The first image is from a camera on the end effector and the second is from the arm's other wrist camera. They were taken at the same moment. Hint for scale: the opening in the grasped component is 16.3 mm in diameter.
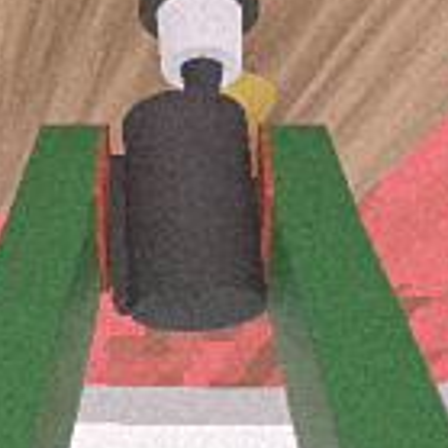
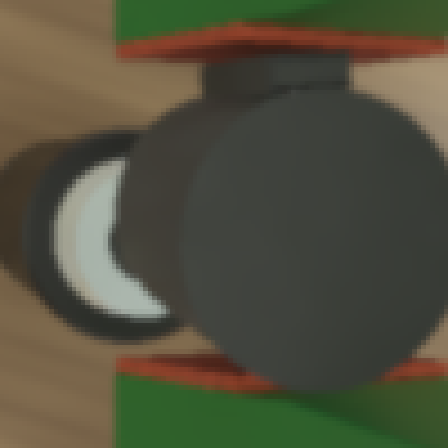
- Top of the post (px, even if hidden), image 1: [203, 107]
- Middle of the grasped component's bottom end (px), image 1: [184, 121]
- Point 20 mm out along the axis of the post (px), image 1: [207, 217]
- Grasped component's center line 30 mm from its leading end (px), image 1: [197, 301]
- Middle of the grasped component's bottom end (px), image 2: [228, 210]
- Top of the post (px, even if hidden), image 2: [161, 245]
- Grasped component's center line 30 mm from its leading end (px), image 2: [321, 239]
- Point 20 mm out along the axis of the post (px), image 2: [203, 257]
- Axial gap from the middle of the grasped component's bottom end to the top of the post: 5.4 mm
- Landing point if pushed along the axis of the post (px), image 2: [216, 208]
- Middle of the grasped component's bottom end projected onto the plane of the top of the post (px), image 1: [184, 91]
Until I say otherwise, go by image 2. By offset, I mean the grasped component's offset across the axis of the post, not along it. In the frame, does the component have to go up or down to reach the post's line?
It has to go down in the frame.
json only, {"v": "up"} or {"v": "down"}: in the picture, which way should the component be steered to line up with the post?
{"v": "down"}
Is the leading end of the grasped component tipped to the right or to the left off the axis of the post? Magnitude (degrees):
0°
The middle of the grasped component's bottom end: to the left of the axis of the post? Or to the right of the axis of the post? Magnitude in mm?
Right, 4.9 mm
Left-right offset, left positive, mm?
-4.9 mm
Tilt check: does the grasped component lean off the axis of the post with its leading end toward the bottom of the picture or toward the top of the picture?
Up
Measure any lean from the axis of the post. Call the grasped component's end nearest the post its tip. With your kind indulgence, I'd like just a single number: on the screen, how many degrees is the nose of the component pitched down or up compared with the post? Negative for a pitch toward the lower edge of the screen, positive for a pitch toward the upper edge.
+2°
